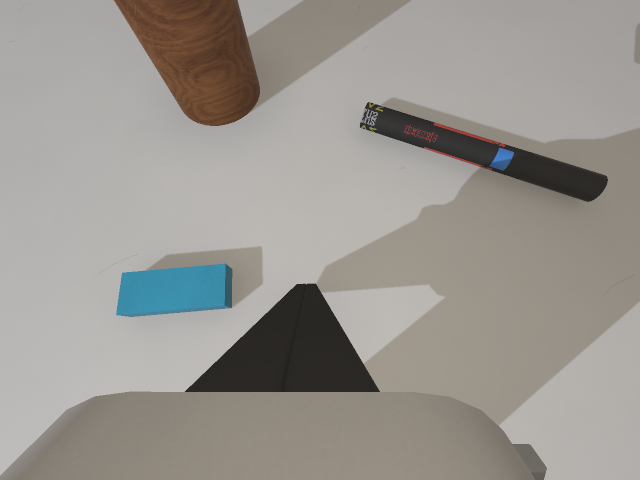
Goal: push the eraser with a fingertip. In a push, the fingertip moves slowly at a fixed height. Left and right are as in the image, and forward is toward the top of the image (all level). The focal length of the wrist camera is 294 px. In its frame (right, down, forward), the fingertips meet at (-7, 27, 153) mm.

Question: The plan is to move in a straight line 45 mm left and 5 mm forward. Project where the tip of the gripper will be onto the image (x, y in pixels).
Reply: (222, 282)

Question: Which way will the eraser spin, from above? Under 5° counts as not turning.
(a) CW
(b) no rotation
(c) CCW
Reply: b

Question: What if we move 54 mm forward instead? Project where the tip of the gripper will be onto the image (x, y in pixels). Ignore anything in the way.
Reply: (308, 199)

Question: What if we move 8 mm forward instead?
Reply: (307, 276)
